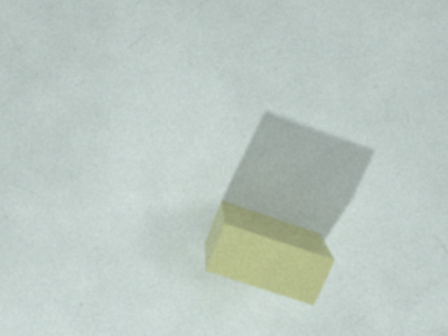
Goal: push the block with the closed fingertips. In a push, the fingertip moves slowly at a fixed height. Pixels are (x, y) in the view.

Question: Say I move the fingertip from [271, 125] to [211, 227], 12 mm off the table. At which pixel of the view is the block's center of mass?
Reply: [266, 251]

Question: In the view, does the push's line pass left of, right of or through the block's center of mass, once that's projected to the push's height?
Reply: Left of it

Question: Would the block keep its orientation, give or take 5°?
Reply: No
